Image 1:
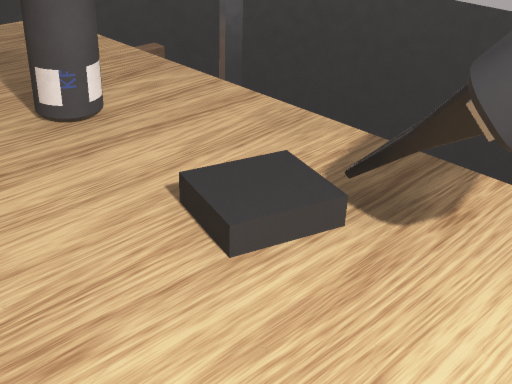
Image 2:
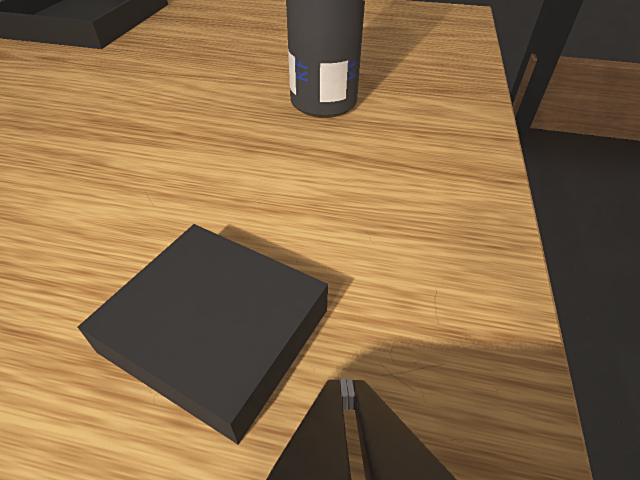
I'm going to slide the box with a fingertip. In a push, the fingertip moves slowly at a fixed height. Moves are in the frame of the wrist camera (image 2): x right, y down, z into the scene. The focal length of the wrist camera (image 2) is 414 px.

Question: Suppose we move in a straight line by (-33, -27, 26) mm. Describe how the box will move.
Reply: It slides, and turns counterclockwise by about 15° (seen from above).

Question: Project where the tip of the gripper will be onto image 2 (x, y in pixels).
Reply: (267, 302)

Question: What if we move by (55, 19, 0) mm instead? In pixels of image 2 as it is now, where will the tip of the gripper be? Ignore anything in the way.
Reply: (492, 436)

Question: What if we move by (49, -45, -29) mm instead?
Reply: (512, 271)

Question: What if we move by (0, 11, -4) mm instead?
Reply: (346, 419)
